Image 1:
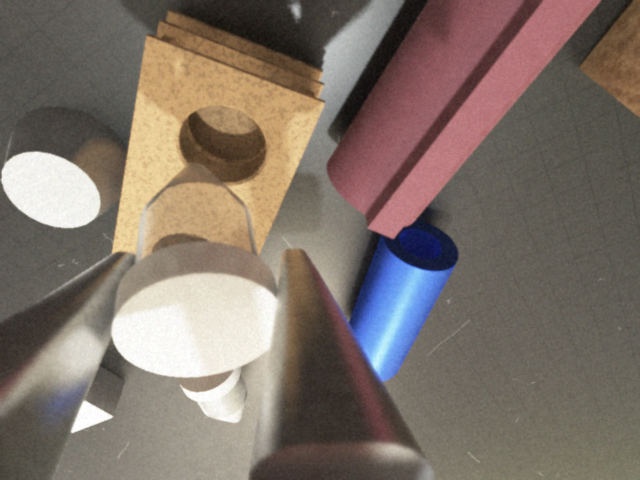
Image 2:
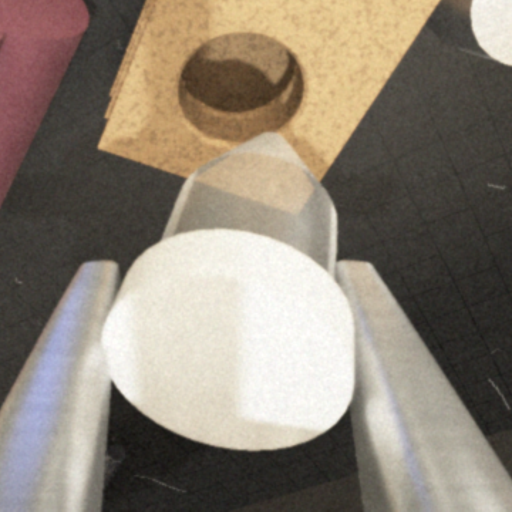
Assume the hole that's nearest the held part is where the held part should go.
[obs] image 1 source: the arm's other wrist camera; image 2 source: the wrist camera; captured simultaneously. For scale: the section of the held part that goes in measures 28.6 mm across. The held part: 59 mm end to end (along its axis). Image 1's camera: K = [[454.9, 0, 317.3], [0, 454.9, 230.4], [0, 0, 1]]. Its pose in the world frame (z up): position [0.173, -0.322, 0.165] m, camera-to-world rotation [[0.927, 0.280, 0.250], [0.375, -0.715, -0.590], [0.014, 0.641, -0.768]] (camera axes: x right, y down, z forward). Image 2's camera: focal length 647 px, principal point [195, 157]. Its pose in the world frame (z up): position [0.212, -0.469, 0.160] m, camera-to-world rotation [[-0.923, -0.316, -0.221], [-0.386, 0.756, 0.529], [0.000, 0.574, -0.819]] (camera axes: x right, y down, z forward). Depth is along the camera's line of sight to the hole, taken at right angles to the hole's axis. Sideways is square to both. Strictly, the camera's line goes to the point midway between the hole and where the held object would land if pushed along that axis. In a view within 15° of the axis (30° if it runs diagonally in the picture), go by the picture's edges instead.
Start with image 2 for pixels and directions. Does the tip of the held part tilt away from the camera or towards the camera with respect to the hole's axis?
away
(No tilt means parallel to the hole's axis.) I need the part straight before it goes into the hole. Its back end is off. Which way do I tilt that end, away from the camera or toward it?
Away from the camera.
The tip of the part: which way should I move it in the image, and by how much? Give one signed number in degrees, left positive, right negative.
11°
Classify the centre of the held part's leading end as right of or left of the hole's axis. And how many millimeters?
4.8 mm right
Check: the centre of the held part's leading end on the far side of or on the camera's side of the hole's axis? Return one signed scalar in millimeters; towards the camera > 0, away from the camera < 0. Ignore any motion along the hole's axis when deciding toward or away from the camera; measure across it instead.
-3.0
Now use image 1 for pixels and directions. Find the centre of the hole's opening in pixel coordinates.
[222, 147]
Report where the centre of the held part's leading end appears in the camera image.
[195, 172]
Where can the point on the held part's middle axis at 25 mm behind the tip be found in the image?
[197, 225]
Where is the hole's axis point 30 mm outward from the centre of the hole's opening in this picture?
[207, 199]
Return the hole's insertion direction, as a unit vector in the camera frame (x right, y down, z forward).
[-0.01, -0.64, 0.77]
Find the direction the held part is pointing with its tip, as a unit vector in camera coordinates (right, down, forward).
[-0.22, -0.65, 0.72]
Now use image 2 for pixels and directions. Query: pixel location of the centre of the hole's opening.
[241, 94]
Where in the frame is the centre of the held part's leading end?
[270, 146]
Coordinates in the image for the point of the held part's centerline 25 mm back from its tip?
[255, 218]
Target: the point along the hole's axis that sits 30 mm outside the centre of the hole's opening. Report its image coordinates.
[249, 170]
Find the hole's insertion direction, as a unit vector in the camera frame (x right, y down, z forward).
[0.00, -0.57, 0.82]
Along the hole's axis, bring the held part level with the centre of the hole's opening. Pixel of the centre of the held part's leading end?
[263, 102]
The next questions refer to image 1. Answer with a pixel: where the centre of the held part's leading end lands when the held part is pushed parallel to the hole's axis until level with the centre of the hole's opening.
[205, 142]
